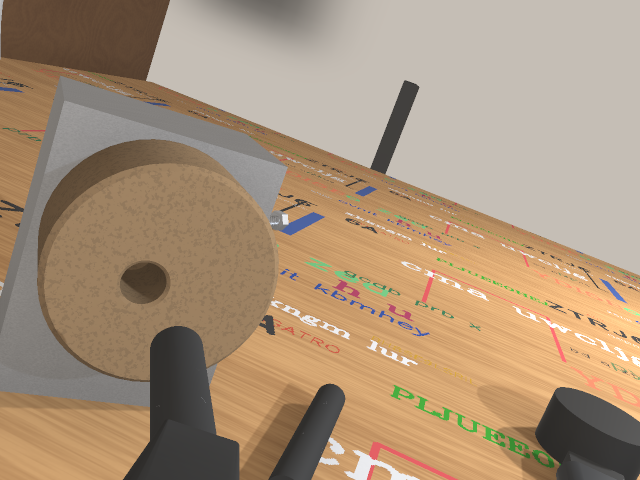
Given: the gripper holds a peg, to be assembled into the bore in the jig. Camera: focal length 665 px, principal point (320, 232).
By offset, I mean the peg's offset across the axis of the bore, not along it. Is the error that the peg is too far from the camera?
Yes

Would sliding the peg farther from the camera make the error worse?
Yes

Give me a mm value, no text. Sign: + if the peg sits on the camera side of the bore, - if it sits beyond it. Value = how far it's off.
-1.7

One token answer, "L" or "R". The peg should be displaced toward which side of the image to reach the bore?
L

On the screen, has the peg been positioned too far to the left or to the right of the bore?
It has been positioned too far to the right.

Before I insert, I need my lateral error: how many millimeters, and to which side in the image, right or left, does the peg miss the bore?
2.2 mm, right

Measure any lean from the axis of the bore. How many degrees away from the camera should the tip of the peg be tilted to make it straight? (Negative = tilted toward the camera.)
-3°

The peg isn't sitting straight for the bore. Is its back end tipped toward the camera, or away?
Toward

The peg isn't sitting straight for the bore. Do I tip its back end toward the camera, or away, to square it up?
Away

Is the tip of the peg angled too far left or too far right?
Too far right

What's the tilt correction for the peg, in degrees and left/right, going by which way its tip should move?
7° left

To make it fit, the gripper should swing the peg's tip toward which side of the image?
Left
